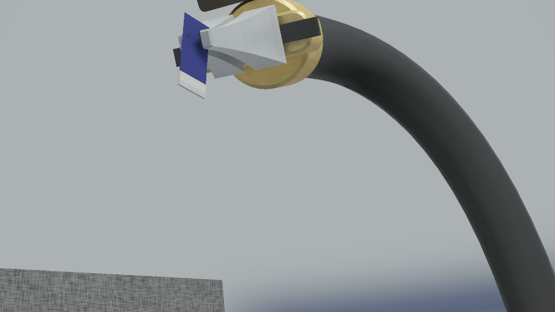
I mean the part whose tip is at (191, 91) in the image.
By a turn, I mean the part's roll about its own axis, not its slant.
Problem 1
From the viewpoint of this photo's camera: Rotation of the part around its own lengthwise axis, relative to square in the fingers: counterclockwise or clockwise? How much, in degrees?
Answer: Counterclockwise, 28 deg
